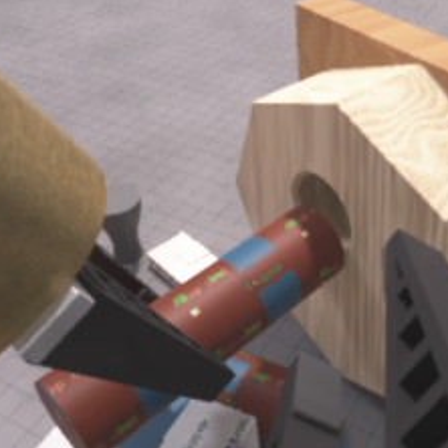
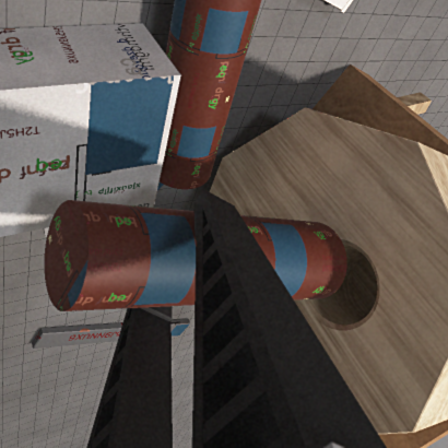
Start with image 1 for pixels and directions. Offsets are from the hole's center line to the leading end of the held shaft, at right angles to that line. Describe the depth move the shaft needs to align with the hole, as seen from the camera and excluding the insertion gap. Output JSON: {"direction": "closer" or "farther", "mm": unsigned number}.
{"direction": "closer", "mm": 9}
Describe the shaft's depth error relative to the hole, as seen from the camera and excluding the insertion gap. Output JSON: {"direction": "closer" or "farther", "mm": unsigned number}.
{"direction": "farther", "mm": 9}
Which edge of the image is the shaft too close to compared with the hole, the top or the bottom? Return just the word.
bottom
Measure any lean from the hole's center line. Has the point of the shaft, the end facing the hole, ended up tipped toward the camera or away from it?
Away from it
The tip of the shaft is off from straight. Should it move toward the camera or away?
toward
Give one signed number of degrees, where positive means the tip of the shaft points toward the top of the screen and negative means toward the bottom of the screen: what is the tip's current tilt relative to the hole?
5
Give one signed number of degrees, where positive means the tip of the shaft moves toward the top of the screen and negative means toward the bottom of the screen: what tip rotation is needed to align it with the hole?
-5
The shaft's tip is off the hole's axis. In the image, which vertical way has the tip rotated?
Up
